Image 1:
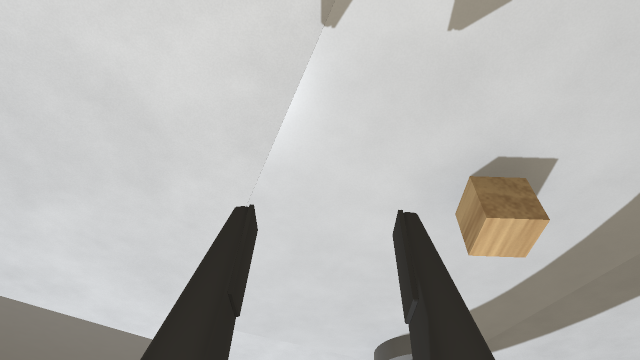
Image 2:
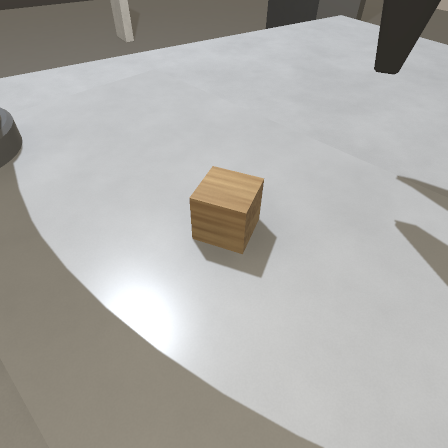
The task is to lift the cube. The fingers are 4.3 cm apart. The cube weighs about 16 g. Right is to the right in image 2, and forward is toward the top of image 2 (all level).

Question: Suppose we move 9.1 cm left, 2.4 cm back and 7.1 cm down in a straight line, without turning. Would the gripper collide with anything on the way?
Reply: Yes.
